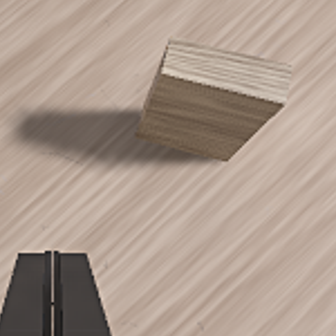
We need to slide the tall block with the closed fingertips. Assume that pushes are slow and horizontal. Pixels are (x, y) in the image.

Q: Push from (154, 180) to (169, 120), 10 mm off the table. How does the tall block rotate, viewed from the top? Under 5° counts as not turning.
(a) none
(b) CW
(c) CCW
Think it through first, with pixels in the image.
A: In the image, it goes mostly up.
The center of mass is at (202, 107). Projected to the push's height, it's at (188, 128).
The push's line passes left of the center of mass.
Pushing up, left of the center of mass, turns it clockwise.
Answer: b
